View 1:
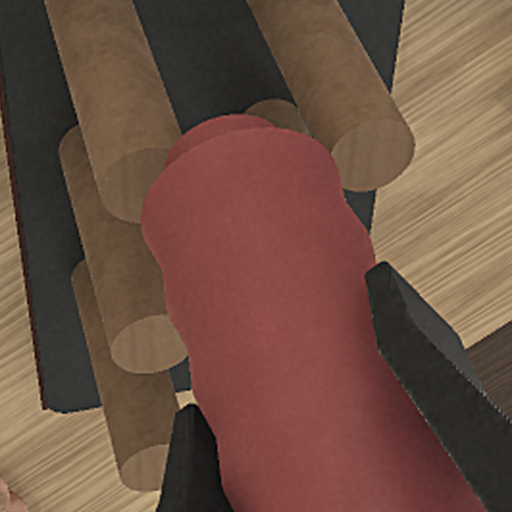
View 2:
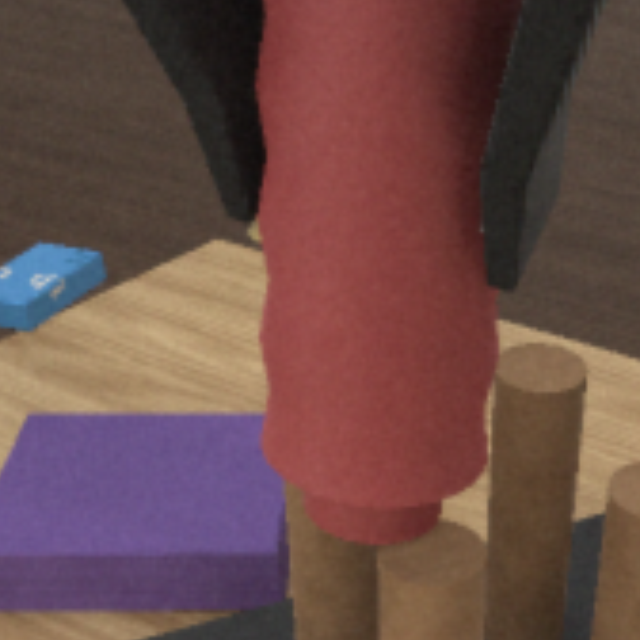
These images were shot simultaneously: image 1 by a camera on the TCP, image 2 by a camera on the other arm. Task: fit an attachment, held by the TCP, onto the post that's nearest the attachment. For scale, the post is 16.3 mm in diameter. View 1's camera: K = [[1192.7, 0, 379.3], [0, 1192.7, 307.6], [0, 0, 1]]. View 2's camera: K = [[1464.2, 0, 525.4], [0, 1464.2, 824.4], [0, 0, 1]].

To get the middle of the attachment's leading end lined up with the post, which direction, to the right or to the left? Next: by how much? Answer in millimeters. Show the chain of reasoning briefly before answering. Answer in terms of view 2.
Leading end at x=372, y=506, post at x=432, y=551
Gap along the axis ≈ 0.9 mm
Pushed straight on, it lands at x=372, y=511
Its miss has a component of 59.5 px to the left
Scale that way ≈ 6.66 px/mm
Offset = 59.5 / 6.66 = 8.9 mm
Answer: Right, 8.9 mm
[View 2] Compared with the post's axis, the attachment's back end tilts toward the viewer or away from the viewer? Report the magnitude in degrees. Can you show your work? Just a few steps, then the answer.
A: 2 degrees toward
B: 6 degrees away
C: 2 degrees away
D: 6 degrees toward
If it were straight, the attachment would be seen about 55° from end-on
It's seen about 57° from end-on
Its back end leans 57 - 55 = 2° away from the viewer, so its leading end points toward the viewer
Answer: C
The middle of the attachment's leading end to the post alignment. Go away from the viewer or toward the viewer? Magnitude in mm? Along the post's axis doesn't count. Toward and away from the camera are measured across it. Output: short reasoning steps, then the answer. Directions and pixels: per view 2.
View 2: leading end at x=372, y=506, post at x=432, y=551
View 1: leading end at x=225, y=161, post at x=149, y=186
Let g be the gap along the axis, d the offset away from view 2's camera, and s the offset to the right in view 2
s ≈ -8.9 mm
In view 2 it looks 6.5 mm out along the axis: 0.8 g + 0.6 d + 0.02 s = 6.5
In view 1 it looks 13.3 mm across the axis (right is positive): 0.8 d - 0.6 s = 13.3
Solving: g = 0.9 mm, d = 10.0 mm
Answer: Toward, 10.0 mm
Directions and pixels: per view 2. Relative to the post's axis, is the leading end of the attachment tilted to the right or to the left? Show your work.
Leading end at x=372, y=506
50 mm back along its center line: x=388, y=171
If it were straight, that would be at x=364, y=177
The difference has a component of 24.4 px to the right
At about 7.87 px/mm, that's 24.4 / 7.87 = 3.1 mm
Its back end leans asin(3.1 / 50) = 4° that way, so its leading end points to the left
Answer: Left
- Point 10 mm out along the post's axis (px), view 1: x=162, y=226
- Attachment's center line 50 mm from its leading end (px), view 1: x=317, y=399
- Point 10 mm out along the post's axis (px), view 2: x=433, y=495
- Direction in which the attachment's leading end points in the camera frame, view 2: [-0.11, 0.71, 0.70]
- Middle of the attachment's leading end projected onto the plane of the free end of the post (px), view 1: x=224, y=157
